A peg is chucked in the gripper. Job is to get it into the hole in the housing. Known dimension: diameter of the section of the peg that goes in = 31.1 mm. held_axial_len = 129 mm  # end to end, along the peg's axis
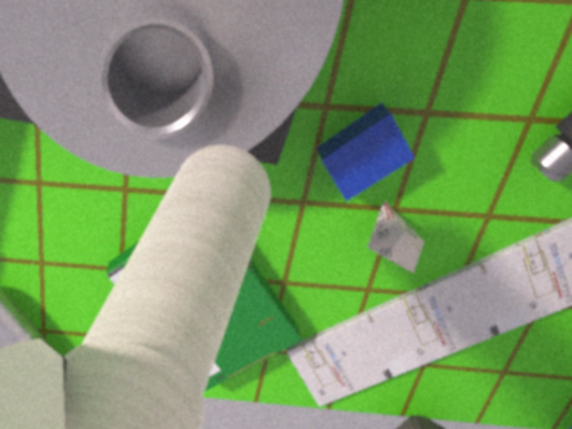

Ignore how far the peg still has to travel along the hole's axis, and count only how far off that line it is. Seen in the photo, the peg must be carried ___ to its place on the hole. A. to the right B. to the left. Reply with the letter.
B
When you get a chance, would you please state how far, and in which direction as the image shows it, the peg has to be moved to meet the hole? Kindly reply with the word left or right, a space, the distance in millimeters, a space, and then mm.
left 25.6 mm
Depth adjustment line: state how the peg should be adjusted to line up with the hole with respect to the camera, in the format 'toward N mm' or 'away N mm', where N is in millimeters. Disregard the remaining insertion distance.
toward 21.7 mm
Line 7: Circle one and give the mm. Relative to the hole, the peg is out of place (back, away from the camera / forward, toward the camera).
Back, away from the camera, 21.7 mm
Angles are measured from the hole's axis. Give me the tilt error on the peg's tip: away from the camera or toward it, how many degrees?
Away from the camera, 1.7°
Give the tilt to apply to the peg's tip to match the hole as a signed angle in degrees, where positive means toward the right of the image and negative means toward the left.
-11.7°
